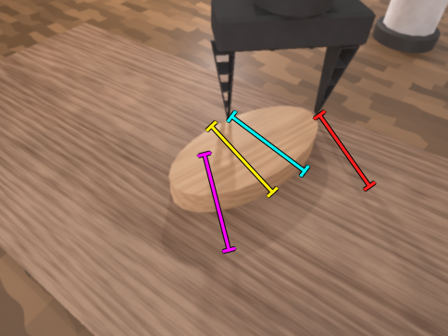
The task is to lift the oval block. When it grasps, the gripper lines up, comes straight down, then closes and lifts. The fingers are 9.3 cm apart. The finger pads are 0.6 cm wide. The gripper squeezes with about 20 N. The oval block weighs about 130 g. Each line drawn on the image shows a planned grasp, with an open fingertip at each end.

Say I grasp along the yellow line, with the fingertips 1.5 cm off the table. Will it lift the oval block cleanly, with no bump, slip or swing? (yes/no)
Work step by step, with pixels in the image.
Open fingertips: [211, 126] and [272, 192]
Way in: clear.
The fingers overlap it by 0.9 cm from their tips.
Width at the pads: 7.4 cm
Once gripped, the pads press on it head-on.
Weight: about 130 g
Center of mass: [248, 152], 1.2 cm horizontally from the middle of where it's gripped
The pads can hold that.
Answer: yes
